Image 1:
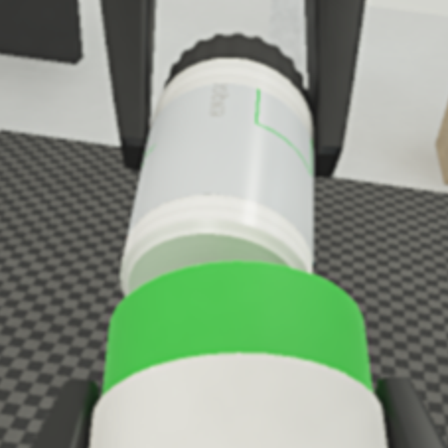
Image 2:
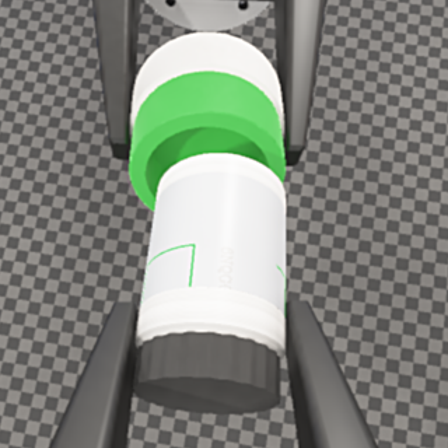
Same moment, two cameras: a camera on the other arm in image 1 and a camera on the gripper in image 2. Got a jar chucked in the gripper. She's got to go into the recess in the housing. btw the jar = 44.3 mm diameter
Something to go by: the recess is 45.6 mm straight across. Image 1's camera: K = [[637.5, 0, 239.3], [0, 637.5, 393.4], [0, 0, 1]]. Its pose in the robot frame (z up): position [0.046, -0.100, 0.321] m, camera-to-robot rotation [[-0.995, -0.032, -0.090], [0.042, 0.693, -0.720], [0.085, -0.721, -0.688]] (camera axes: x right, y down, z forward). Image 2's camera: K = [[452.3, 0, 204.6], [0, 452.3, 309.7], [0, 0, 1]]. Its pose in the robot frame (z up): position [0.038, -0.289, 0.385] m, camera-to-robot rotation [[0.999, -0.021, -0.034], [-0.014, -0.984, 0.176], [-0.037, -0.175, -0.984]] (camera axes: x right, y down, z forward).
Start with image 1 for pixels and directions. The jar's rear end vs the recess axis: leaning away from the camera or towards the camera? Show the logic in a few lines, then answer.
Leading end at [215, 297]
50 mm back along its center line: [230, 155]
If it were straight, that would be at [216, 144]
The difference has a component of 10.5 px away from the camera
At about 2.98 px/mm, that's 10.5 / 2.98 = 3.5 mm
Its rear end leans asin(3.5 / 50) = 4° that way, so its leading end points towards the camera
Answer: Away
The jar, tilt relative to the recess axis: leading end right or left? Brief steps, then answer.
Leading end at [215, 297]
50 mm back along its center line: [230, 155]
If it were straight, that would be at [216, 144]
The difference has a component of 14.1 px right
At about 3.72 px/mm, that's 14.1 / 3.72 = 3.8 mm
Its rear end leans asin(3.8 / 50) = 4° that way, so its leading end points left
Answer: Left
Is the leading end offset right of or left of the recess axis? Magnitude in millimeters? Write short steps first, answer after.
Leading end at [215, 297], recess at [236, 340]
Gap along the axis ≈ 10.3 mm
Pushed straight in, it lands at [215, 335]
Its miss has a component of 21.5 px left
Scale that way ≈ 4.45 px/mm
Offset = 21.5 / 4.45 = 4.8 mm
Answer: 4.8 mm left
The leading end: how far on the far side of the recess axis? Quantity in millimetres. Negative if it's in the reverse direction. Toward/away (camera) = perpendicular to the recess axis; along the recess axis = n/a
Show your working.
Image 1: leading end at [215, 297], recess at [236, 340]
Image 2: leading end at [221, 195], recess at [207, 178]
Let g be the gap along the axis, d the offset away from image 1's camera, and s the offset to the right in image 1
s ≈ -4.8 mm
In image 1 it looks 9.9 mm out along the axis: 0.85 g - 0.53 d - 0.01 s = 9.9
In image 2 it looks 5.9 mm out along the axis: 0.71 g + 0.71 d - 0.03 s = 5.9
Solving: g = 10.3 mm, d = -2.1 mm
Answer: -2.1
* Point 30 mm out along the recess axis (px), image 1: [235, 238]
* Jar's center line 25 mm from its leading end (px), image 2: [216, 256]
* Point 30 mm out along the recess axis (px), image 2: [207, 244]
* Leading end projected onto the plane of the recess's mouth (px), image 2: [220, 174]
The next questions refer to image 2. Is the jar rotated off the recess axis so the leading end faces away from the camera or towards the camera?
Towards
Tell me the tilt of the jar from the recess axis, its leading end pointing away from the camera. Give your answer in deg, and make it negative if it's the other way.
-4
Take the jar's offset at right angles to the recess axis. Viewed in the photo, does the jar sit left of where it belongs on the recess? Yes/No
No
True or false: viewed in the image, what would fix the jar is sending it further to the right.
False
